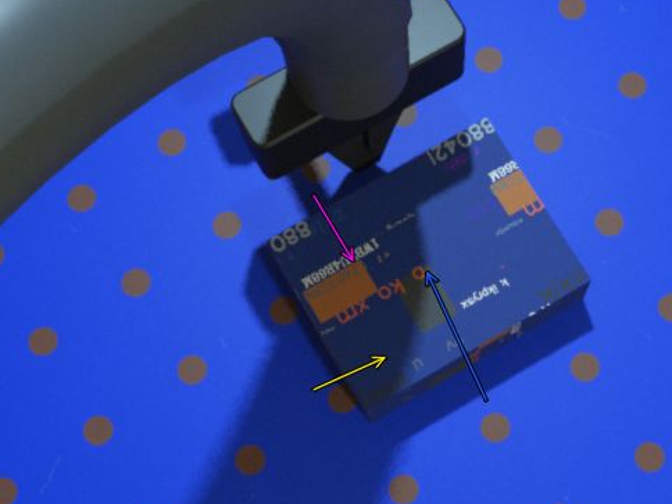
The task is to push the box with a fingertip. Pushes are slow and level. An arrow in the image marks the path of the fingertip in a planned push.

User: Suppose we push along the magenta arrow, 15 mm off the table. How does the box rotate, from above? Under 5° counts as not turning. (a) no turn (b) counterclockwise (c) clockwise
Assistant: b

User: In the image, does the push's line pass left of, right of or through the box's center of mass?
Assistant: Left of it

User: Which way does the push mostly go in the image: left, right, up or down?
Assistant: down
